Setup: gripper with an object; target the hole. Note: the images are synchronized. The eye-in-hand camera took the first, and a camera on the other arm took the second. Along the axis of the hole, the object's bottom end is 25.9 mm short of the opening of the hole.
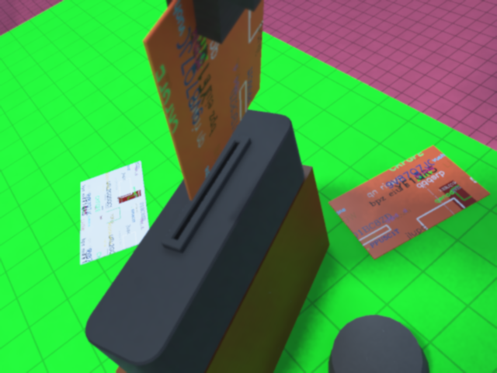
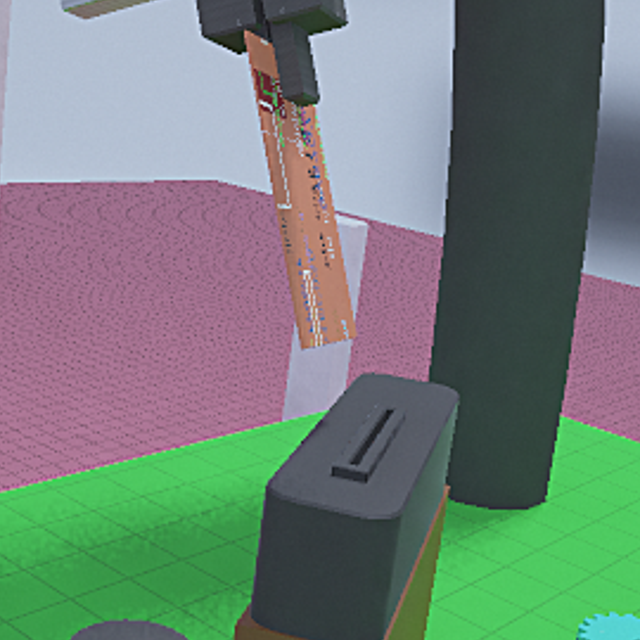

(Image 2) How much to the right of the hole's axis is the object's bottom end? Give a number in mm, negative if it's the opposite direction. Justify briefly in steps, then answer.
Lower end at [331, 343], hole at [373, 433]
Gap along the axis ≈ 25.9 mm
Pushed straight in, it lands at [319, 428]
Its miss has a component of 54.3 px to the left
Scale that way ≈ 3.44 px/mm
Offset = 54.3 / 3.44 = 15.8 mm
=> -15.8
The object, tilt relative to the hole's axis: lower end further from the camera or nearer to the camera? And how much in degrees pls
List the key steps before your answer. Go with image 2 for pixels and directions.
If it were straight, the object would be seen about 75° from end-on
It's seen about 89° from end-on
Its back end leans 89 - 75 = 14° further from the camera, so its lower end points nearer to the camera
=> nearer, 14°
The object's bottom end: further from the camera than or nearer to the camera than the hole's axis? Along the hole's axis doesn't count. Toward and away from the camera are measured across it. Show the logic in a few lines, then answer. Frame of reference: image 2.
Image 2: lower end at [331, 343], hole at [373, 433]
Image 1: lower end at [226, 141], hole at [208, 186]
Let g be the gap along the axis, d the offset away from image 2's camera, and s the offset to the right in image 2
s ≈ -15.8 mm
In image 2 it looks 23.6 mm out along the axis: 0.95 g + 0.32 d + 0.01 s = 23.6
In image 1 it looks 12.3 mm out along the axis: 0.7 g - 0.55 d + 0.45 s = 12.3
Solving: g = 25.8 mm, d = -2.4 mm
=> nearer
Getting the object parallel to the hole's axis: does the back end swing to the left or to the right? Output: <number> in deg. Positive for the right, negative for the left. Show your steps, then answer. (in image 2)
Lower end at [331, 343]
50 mm back along its center line: [300, 171]
If it were straight, that would be at [355, 169]
The difference has a component of 56.0 px to the left
At about 3.55 px/mm, that's 56.0 / 3.55 = 15.8 mm
Its back end leans asin(15.8 / 50) = 18° that way, so its lower end points to the right
=> 18
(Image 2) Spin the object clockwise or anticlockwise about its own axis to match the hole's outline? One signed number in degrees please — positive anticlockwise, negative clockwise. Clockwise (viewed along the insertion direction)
3
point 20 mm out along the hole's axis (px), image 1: [192, 154]
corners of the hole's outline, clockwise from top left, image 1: [235, 141], [239, 142], [177, 238], [172, 237]
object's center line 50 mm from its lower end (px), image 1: [220, 58]
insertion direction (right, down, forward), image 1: [0.24, 0.63, 0.74]
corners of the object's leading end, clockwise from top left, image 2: [302, 349], [353, 338], [356, 337], [305, 348]
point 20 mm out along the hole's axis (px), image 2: [383, 368]
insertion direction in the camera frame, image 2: [-0.13, 0.97, 0.23]
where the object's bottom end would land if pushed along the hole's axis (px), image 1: [243, 185]
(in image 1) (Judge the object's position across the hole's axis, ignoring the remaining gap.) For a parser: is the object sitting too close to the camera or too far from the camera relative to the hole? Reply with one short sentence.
It is too close to the camera.
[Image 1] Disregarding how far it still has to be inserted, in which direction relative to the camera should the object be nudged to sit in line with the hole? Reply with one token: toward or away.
away
